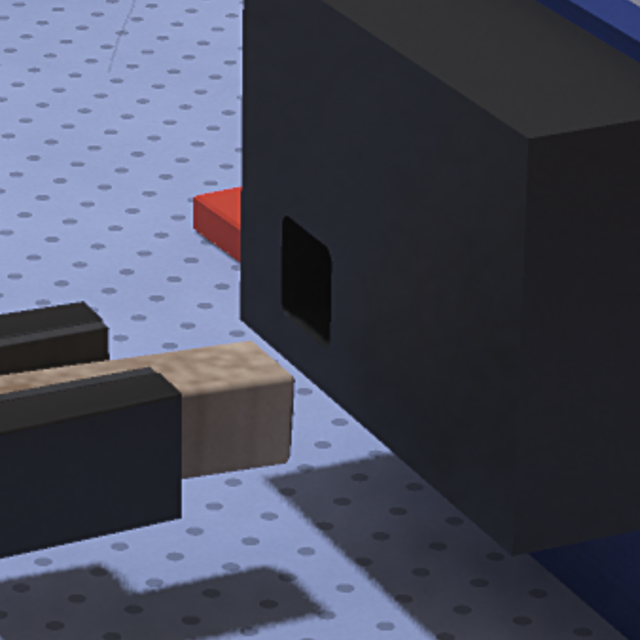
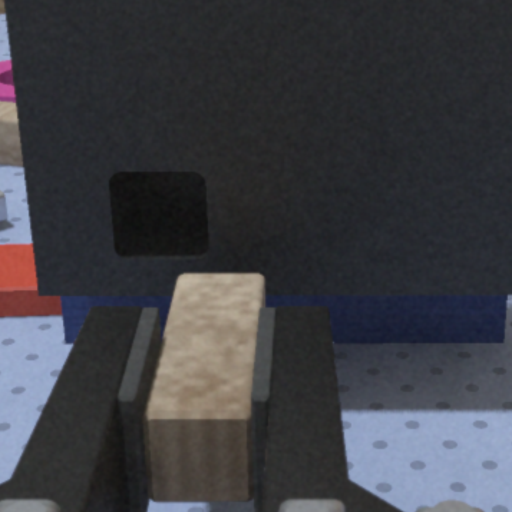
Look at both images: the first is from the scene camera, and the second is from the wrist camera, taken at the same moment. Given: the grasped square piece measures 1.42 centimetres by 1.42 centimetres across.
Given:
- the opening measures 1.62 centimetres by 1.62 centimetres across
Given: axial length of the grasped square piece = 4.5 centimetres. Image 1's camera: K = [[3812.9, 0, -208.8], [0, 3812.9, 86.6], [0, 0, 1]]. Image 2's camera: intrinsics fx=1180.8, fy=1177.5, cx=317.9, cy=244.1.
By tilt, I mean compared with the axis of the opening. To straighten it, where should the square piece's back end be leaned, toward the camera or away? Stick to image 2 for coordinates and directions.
It should be leaned away from the camera.

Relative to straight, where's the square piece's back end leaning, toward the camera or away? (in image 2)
It's leaning toward the camera.

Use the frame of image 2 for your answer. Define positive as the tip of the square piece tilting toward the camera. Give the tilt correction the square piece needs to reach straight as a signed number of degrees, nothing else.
3

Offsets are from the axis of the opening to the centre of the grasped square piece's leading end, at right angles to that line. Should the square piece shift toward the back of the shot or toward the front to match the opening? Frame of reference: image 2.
Toward the front

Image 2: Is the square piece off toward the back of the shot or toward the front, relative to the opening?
Toward the back

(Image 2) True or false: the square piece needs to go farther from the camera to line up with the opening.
False

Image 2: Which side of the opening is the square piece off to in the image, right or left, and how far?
Right, 13.6 mm
